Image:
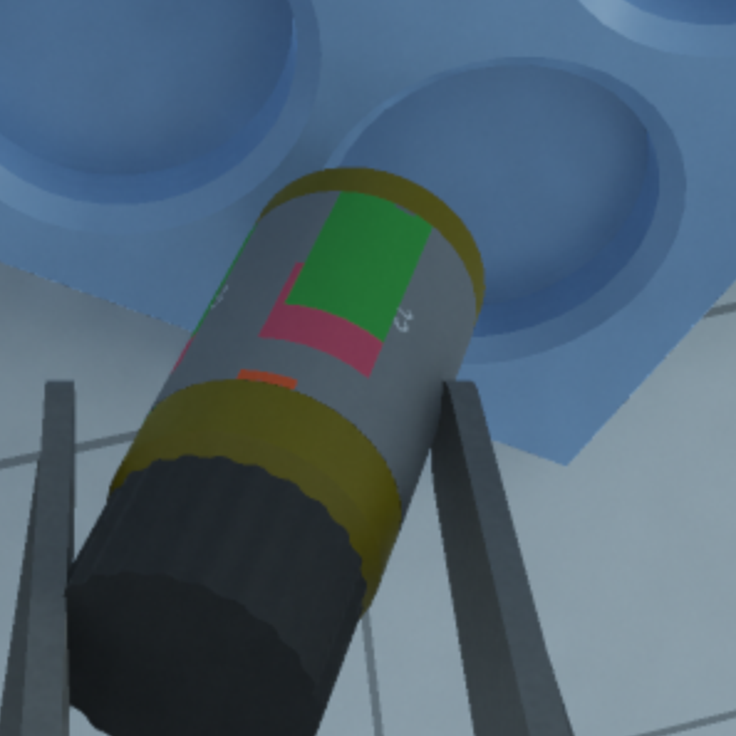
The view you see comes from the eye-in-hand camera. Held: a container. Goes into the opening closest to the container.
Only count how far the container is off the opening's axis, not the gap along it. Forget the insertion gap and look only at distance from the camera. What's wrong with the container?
Too close to the camera.

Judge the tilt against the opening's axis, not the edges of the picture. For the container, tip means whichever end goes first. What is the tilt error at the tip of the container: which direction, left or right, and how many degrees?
Right, 19°

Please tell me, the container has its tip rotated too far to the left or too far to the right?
Too far to the right.

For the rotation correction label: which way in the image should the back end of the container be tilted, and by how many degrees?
Right, 19°

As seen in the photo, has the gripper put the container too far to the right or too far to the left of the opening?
It has put it too far to the left.

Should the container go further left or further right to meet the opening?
right

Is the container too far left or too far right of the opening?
left

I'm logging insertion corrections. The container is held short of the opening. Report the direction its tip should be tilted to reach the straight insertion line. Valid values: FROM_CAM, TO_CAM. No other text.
TO_CAM
